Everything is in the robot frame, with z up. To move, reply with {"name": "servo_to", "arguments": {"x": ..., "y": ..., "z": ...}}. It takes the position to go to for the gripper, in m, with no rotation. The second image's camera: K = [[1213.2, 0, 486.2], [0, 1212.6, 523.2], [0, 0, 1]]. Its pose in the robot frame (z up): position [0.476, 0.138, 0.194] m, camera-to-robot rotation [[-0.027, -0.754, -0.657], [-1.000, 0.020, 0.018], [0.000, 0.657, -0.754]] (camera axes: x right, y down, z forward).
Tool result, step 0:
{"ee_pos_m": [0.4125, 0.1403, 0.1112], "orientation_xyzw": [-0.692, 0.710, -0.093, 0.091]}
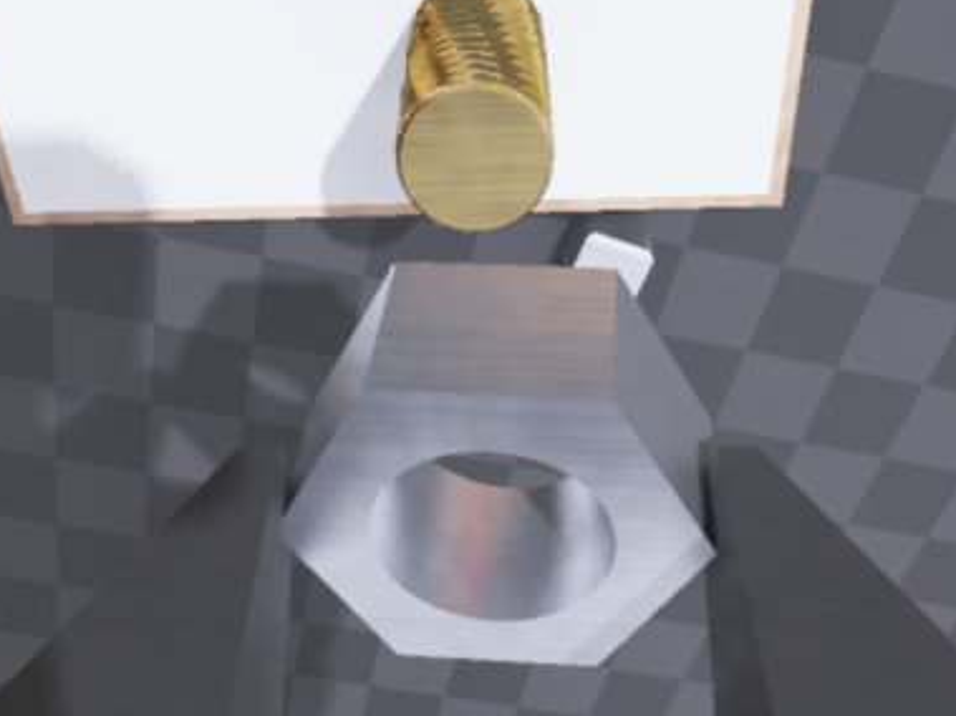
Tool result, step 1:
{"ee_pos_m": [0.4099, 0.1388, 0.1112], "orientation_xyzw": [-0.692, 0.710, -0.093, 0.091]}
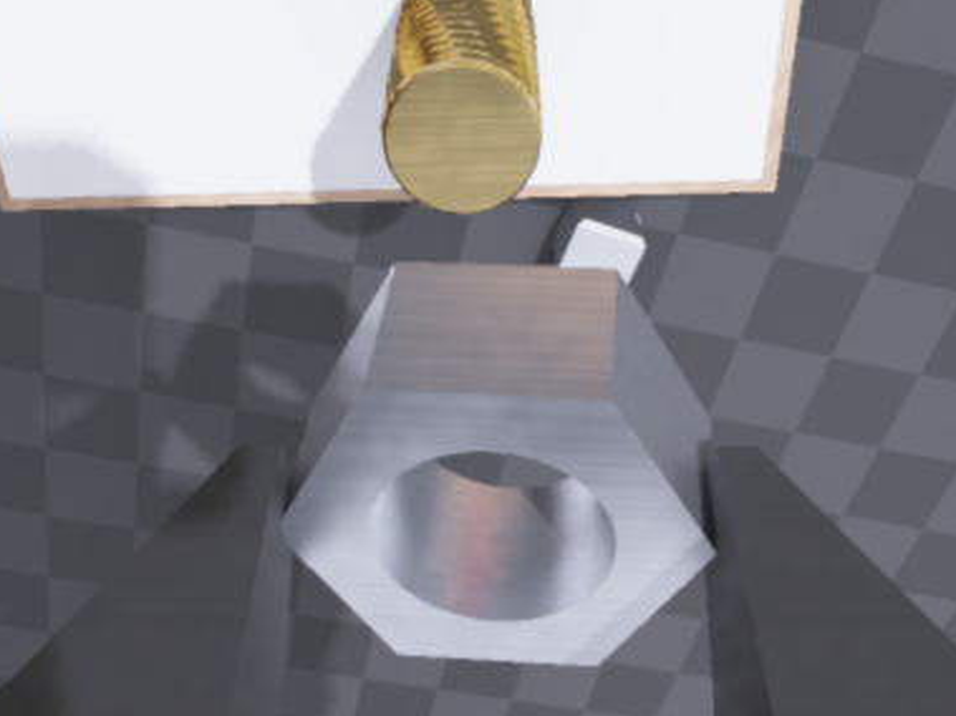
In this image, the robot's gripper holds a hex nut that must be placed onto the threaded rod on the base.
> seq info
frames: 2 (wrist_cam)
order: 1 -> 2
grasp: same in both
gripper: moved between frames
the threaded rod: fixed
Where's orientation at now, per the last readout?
[-0.692, 0.710, -0.093, 0.091]
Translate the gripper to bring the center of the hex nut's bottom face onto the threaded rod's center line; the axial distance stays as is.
{"name": "servo_to", "arguments": {"x": 0.4152, "y": 0.1437, "z": 0.1112}}
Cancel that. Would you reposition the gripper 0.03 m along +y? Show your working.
Now at [0.4099, 0.1388, 0.1112]
Move by [0.0000, 0.0300, 0.0000]
x: 0.4099 + 0.0000 = 0.4099
y: 0.1388 + 0.0300 = 0.1688
z: 0.1112 + 0.0000 = 0.1112
Answer: {"name": "servo_to", "arguments": {"x": 0.4099, "y": 0.1688, "z": 0.1112}}
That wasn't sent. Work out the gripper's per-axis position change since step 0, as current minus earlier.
[-0.0026, -0.0015, 0.0000]
